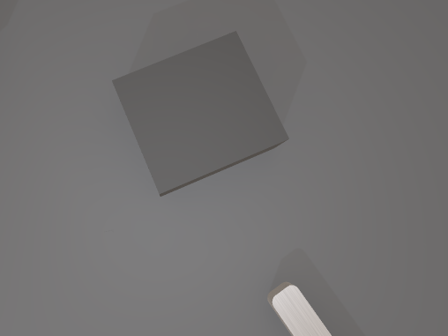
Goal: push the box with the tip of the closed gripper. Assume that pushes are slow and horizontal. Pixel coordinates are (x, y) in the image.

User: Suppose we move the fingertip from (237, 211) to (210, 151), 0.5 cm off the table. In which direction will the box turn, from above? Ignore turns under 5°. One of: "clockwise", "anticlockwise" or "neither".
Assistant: neither

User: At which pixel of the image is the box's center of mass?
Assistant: (197, 116)

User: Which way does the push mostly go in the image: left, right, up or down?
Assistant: up
